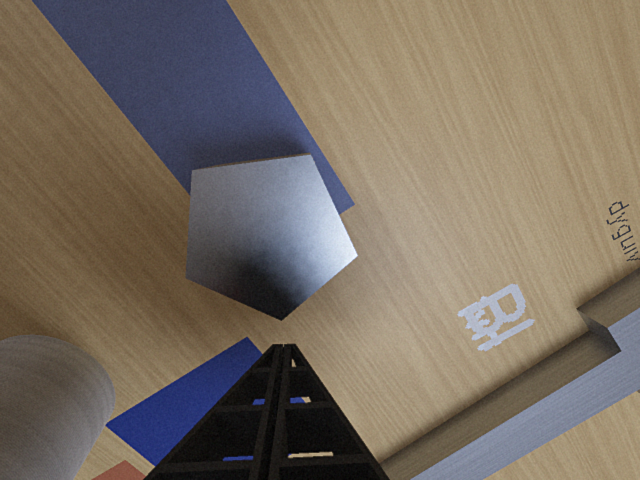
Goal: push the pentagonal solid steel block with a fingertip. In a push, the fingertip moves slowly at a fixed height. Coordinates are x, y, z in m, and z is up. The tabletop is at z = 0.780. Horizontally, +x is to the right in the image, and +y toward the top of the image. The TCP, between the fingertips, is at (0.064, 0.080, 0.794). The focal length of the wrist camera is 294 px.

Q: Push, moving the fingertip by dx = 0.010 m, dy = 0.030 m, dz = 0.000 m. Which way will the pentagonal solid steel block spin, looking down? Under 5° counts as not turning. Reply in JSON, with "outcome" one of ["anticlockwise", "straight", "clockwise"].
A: {"outcome": "anticlockwise"}

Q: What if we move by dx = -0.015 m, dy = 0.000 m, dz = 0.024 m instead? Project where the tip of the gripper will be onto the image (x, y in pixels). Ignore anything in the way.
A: (222, 409)

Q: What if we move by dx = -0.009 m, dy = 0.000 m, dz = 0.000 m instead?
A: (258, 350)

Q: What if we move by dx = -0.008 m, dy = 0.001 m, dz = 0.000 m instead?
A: (260, 348)

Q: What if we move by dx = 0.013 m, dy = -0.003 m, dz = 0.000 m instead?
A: (322, 355)
